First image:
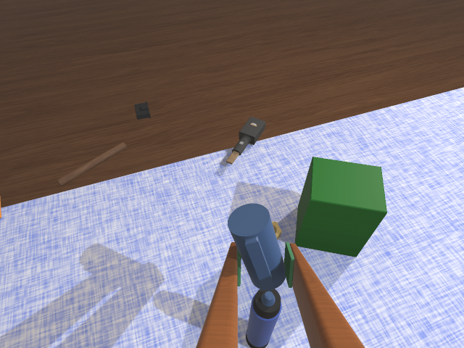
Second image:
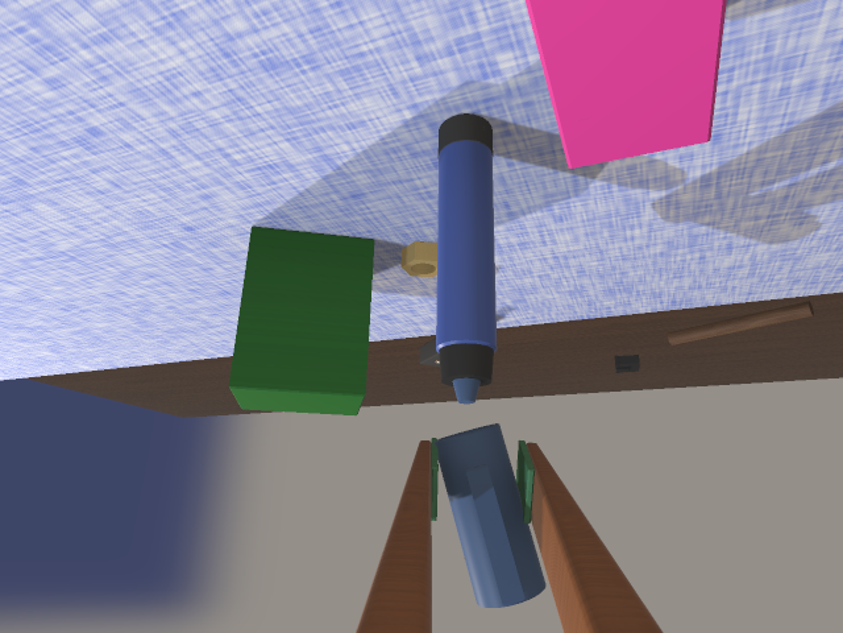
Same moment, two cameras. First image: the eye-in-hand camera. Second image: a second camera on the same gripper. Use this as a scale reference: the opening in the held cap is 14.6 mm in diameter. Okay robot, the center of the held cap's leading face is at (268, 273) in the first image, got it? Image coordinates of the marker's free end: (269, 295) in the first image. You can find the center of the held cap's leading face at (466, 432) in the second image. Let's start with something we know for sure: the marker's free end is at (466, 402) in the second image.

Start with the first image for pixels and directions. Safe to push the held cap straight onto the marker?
No. Swing the held cap's back end 18.9° right and 5.3° towards the camera, pivoting on its leading end. Shift the held cap 2.9 mm right and 7.7 mm towards the camera. Then push it straight on.
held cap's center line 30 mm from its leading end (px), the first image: (253, 234)
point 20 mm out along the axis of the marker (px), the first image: (273, 279)
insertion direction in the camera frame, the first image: [-0.01, 0.64, 0.77]
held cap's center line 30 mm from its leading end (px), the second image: (499, 552)
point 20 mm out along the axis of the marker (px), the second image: (466, 487)
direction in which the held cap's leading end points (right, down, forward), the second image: [-0.26, -0.95, 0.17]
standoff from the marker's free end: 5.9 mm
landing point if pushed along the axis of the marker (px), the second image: (466, 409)
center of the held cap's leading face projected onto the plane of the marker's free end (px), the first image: (267, 278)
